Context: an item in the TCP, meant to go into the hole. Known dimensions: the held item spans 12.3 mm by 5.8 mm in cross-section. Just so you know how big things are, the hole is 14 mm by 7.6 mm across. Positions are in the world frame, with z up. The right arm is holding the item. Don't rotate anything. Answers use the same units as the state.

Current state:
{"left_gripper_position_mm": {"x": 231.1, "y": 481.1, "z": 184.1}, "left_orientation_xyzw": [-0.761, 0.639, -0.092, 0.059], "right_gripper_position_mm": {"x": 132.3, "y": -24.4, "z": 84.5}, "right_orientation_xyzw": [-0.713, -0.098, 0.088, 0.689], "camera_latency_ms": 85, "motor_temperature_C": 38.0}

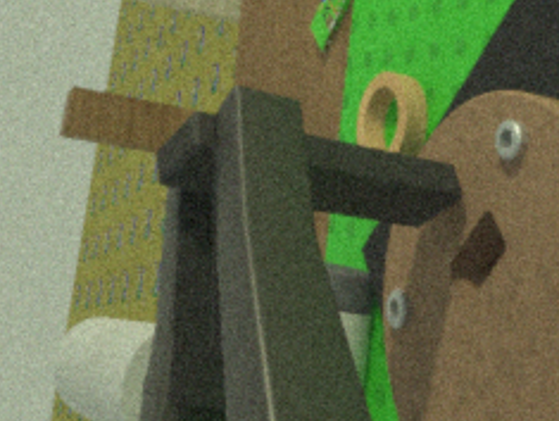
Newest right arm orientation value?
[-0.713, -0.098, 0.088, 0.689]
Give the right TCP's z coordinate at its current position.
84.5
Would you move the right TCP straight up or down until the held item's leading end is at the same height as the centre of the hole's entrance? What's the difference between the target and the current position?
{"x": 0.0, "y": 0.0, "z": -2.2}
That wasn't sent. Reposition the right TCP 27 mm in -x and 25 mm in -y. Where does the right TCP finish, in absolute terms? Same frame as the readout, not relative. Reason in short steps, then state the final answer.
Now at {"x": 132.3, "y": -24.4, "z": 84.5}
Move by {"x": -27.0, "y": -25.0, "z": 0.0}
x: 132.3 - 27.0 = 105.3
y: -24.4 - 25.0 = -49.4
z: 84.5 + 0.0 = 84.5
Final answer: {"x": 105.3, "y": -49.4, "z": 84.5}
